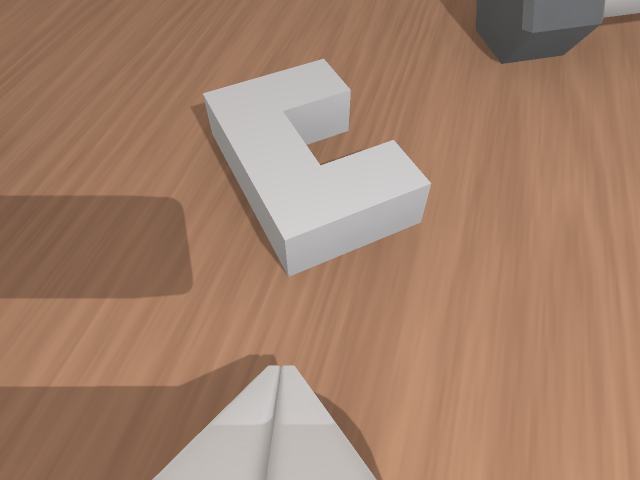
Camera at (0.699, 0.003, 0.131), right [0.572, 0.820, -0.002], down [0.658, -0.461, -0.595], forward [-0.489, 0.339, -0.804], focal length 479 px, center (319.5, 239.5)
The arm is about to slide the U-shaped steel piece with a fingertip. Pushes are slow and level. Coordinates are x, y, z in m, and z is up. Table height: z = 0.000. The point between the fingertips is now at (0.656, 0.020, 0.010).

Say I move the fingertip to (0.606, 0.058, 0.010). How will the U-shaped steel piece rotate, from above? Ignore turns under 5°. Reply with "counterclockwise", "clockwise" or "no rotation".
no rotation
